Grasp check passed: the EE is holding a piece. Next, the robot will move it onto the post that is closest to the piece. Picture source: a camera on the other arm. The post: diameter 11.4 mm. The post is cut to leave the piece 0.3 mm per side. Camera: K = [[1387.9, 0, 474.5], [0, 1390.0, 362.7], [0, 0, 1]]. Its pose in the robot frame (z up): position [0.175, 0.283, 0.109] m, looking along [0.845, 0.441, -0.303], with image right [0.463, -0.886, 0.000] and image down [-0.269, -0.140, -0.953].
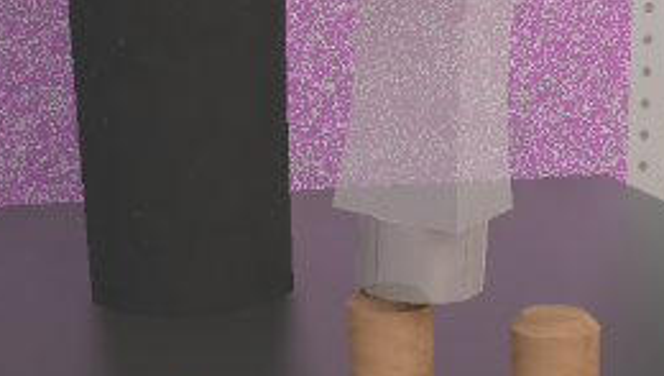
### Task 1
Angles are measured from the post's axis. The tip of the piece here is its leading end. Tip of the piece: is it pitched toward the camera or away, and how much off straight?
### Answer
Away, 4°
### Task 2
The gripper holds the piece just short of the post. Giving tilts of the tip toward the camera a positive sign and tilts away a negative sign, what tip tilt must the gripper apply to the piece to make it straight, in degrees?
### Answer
+4°
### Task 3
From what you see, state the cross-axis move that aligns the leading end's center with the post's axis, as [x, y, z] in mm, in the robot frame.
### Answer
[-1.6, 3.7, 0.0]
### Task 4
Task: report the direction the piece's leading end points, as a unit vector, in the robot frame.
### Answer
[0.03, 0.09, -1.00]
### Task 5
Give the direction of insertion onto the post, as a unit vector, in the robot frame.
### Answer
[0.00, 0.00, -1.00]
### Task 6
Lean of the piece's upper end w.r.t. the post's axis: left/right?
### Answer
Right
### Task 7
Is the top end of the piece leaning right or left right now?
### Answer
Right
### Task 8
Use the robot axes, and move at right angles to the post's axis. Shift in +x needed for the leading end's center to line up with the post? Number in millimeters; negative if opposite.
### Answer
-1.6
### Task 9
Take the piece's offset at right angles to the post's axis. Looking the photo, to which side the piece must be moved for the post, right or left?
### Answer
Left
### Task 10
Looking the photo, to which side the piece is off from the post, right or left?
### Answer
Right
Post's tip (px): (389, 290)
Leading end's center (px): (419, 284)
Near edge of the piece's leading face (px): (420, 305)
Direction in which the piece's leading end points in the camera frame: [-0.07, 0.93, 0.37]
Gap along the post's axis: 0.9 mm
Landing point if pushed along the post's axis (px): (419, 291)
